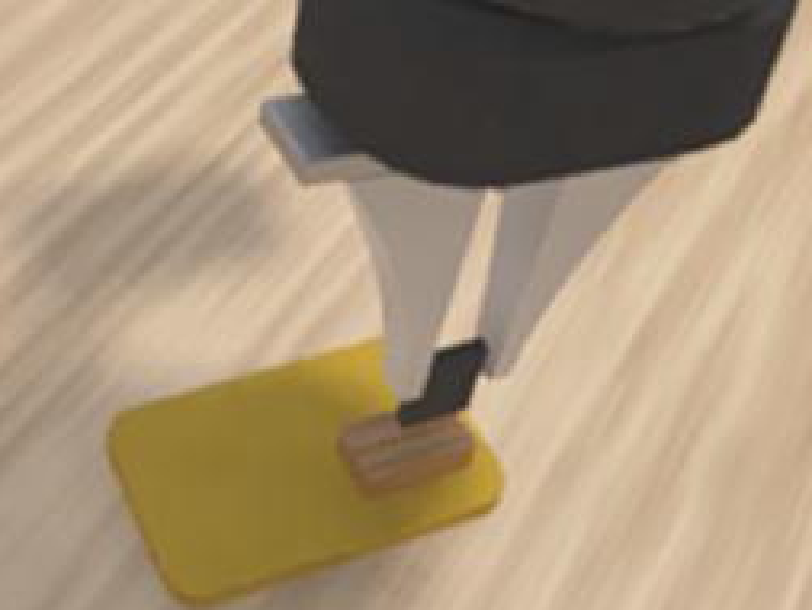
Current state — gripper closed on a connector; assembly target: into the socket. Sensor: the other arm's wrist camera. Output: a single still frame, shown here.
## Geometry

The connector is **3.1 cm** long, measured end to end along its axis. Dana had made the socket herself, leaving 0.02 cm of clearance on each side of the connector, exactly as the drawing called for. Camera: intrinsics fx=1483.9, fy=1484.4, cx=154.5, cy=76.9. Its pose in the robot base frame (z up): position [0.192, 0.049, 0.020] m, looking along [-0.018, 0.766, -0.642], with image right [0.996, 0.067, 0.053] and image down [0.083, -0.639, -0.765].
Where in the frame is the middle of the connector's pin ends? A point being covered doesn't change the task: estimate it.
[426, 429]
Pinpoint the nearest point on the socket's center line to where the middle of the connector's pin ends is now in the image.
[409, 430]
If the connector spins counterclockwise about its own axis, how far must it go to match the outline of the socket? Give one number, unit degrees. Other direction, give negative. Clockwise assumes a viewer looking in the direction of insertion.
2
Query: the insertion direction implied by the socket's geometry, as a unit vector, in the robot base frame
[0.00, 0.00, -1.00]
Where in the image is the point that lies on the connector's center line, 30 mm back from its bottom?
[450, 355]
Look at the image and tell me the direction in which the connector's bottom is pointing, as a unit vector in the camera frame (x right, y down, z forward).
[-0.03, 0.69, 0.72]
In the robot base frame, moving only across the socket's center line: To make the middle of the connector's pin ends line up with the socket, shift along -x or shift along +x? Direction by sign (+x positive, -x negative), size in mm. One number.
-4
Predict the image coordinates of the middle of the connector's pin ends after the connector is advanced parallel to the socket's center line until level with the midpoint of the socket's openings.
[425, 434]
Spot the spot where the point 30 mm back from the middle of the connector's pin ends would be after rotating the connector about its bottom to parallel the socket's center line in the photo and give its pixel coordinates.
[450, 342]
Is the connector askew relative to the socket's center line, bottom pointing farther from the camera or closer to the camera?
farther
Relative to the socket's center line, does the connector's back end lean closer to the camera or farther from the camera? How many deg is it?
closer, 6°
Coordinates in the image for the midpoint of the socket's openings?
[408, 435]
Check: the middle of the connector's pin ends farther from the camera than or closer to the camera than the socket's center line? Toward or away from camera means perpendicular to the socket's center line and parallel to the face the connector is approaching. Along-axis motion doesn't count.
farther
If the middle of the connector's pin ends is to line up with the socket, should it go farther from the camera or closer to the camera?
closer
